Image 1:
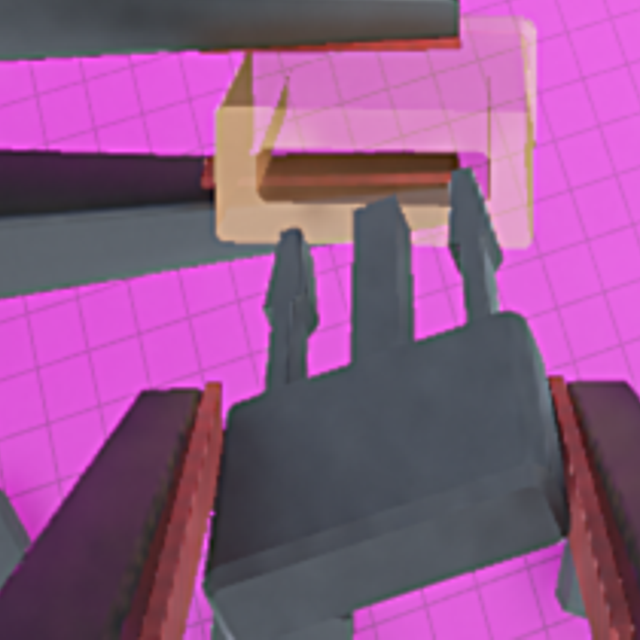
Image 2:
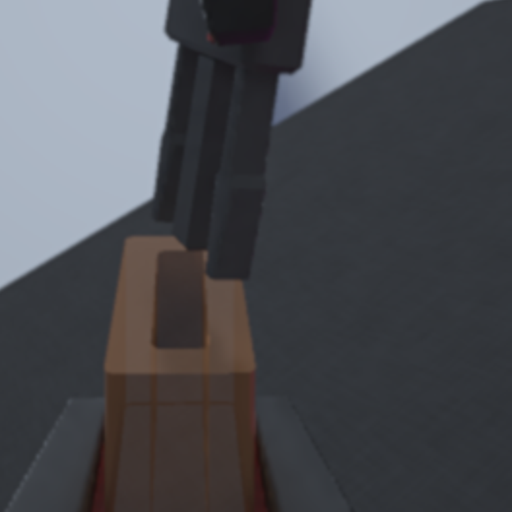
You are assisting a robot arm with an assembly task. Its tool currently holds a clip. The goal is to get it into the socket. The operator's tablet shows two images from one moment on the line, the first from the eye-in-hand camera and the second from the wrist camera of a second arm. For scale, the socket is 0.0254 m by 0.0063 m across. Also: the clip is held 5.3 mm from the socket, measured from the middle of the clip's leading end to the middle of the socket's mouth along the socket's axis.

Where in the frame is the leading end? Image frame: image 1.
(382, 217)

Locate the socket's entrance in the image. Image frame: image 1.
(372, 177)

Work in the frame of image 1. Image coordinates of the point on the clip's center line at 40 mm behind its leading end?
(386, 548)

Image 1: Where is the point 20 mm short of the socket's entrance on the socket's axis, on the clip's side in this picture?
(355, 274)

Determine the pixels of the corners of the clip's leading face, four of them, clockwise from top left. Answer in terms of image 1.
(277, 232), (470, 164), (486, 201), (294, 268)

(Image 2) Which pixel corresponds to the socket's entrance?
(180, 293)

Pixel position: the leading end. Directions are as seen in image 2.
(195, 245)

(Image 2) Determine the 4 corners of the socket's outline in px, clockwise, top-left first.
(157, 249), (203, 249), (209, 349), (150, 349)

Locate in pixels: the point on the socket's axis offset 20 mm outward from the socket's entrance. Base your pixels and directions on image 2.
(180, 129)

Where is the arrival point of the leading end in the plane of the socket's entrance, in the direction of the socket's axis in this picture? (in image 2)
(195, 288)

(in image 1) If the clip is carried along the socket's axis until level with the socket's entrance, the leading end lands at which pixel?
(385, 193)

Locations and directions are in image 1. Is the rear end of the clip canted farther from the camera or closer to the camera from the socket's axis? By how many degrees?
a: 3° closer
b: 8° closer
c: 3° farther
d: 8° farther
d

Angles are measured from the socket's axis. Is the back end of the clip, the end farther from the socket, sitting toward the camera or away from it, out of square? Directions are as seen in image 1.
Away from it

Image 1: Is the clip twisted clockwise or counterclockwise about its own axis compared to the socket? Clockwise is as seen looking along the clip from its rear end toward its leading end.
counterclockwise

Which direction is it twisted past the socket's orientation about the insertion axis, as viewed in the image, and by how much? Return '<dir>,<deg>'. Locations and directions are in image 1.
counterclockwise,20

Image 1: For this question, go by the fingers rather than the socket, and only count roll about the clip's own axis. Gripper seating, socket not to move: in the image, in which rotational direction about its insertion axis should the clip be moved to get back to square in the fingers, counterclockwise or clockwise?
Clockwise

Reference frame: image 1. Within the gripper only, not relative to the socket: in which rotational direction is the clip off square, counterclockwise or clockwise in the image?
Counterclockwise

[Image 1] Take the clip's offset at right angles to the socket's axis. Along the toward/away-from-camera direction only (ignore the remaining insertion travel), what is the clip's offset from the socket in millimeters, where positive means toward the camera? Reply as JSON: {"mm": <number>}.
{"mm": -1.6}

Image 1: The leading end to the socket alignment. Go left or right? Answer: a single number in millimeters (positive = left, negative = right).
1.7

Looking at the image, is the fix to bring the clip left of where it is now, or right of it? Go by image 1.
The fix is to bring it left.

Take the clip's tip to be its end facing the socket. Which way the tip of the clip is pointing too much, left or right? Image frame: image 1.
It points too much to the left.

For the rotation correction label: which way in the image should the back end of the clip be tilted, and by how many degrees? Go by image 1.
Left, 6°

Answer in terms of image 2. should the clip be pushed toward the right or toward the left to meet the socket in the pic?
toward the left

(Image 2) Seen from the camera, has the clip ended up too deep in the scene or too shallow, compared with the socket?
Too deep

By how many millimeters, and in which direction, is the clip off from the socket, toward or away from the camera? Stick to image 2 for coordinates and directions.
1.4 mm away from the camera
